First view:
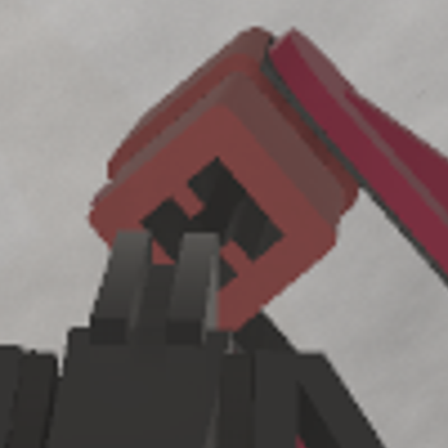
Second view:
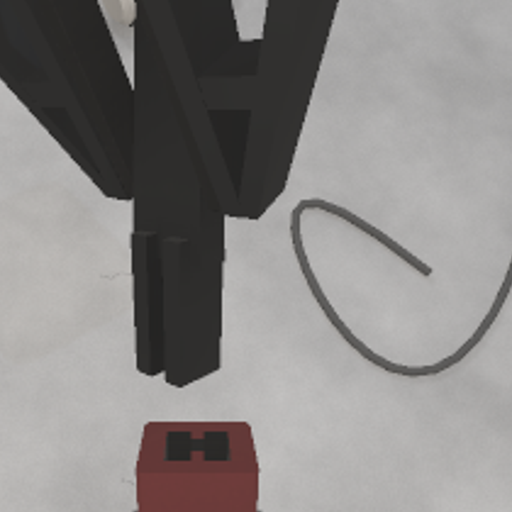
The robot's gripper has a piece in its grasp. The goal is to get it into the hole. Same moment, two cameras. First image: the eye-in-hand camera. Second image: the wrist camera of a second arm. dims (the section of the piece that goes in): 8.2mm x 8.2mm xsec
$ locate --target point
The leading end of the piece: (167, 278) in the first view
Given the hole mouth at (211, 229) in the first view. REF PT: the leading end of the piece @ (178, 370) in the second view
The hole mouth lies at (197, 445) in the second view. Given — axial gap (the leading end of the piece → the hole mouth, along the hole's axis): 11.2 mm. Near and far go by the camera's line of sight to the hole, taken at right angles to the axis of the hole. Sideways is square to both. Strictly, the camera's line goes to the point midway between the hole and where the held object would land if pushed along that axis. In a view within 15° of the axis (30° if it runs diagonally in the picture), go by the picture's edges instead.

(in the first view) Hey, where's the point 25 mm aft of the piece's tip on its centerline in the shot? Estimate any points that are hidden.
(138, 412)
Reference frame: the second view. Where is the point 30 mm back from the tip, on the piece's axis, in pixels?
(176, 134)
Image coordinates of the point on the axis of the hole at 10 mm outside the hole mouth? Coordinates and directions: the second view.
(197, 380)
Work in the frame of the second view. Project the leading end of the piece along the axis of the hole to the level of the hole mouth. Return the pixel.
(179, 443)
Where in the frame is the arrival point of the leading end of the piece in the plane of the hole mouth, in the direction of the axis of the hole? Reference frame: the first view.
(184, 241)
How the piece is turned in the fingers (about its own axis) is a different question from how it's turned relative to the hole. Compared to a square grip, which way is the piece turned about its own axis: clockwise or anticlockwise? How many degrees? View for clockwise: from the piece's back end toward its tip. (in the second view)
0 deg
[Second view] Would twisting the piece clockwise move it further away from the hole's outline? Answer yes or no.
Yes
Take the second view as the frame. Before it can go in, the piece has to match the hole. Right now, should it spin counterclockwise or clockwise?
counterclockwise
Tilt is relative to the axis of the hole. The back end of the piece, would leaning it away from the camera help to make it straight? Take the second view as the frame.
Yes
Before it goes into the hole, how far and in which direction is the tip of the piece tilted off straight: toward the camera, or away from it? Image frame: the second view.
5° away from the camera
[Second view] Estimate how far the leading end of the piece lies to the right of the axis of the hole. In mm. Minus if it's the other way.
-2.6
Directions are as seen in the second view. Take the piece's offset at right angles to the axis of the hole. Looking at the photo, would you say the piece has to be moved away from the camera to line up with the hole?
No
